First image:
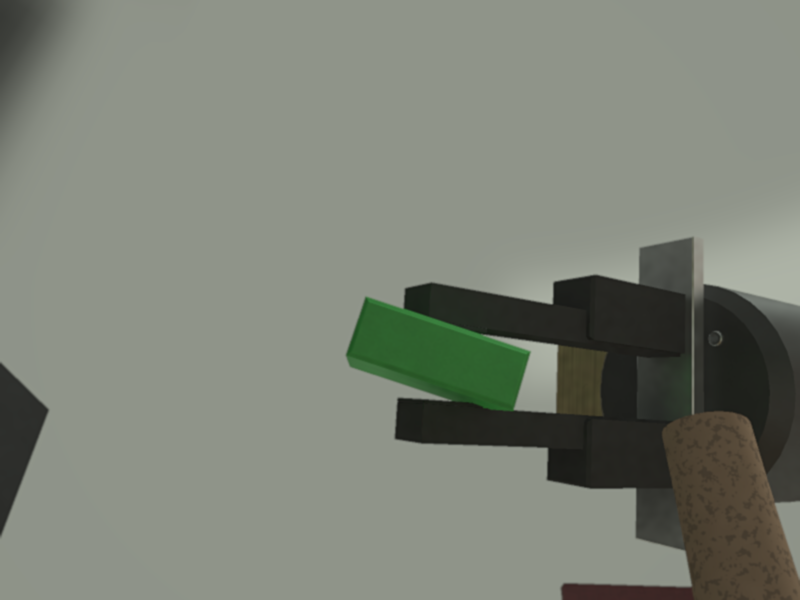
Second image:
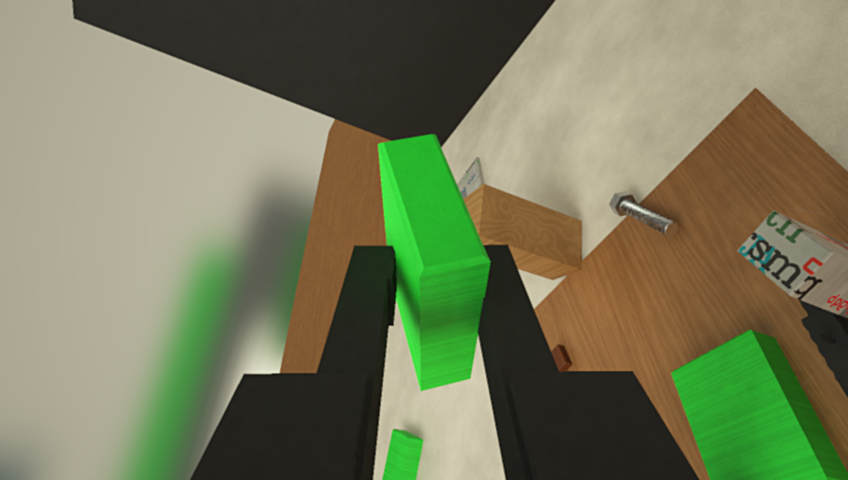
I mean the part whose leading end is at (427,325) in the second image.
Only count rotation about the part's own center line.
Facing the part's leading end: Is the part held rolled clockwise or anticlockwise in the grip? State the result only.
clockwise
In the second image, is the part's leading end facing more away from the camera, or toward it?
away
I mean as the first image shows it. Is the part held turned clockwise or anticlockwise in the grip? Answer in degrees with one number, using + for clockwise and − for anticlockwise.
14
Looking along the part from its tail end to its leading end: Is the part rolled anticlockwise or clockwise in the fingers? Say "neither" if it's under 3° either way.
anticlockwise
